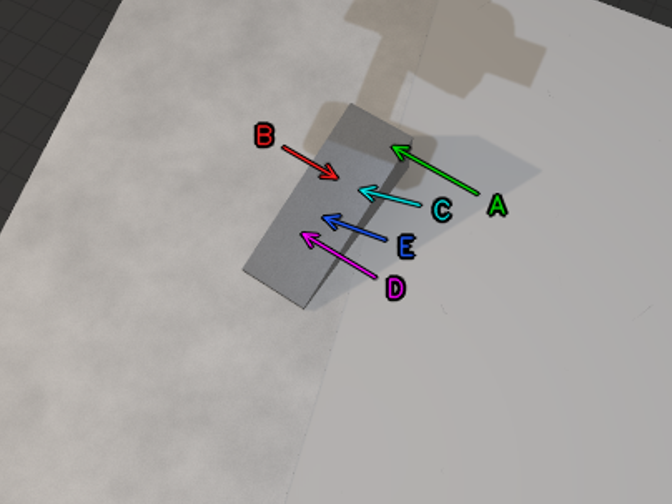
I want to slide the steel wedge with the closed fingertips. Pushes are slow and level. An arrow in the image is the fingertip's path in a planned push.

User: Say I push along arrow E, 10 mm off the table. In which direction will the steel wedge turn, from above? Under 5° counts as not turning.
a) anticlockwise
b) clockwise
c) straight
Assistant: b
